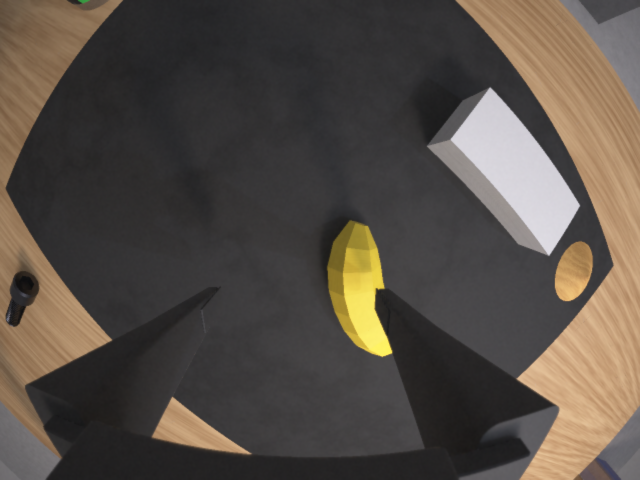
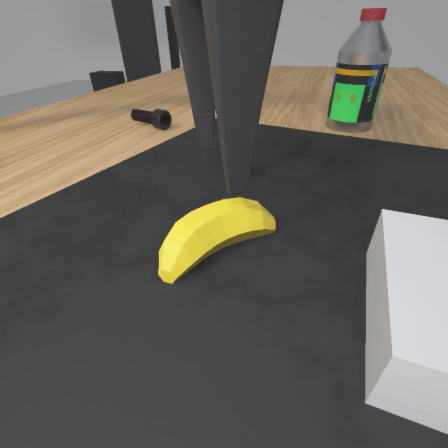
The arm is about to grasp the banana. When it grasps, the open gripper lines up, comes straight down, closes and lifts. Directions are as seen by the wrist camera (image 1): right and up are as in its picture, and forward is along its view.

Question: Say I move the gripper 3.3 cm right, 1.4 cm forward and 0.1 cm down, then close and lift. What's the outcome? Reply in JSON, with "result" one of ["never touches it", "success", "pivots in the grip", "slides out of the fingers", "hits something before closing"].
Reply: {"result": "never touches it"}

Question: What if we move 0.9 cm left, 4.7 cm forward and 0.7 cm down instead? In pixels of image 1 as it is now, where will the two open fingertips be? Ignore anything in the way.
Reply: (230, 294) and (349, 296)

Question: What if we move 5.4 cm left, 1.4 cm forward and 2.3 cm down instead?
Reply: (155, 323) and (279, 331)

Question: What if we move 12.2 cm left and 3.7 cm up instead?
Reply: (66, 232) and (160, 231)

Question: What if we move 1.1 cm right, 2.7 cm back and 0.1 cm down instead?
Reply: (226, 310) and (408, 310)
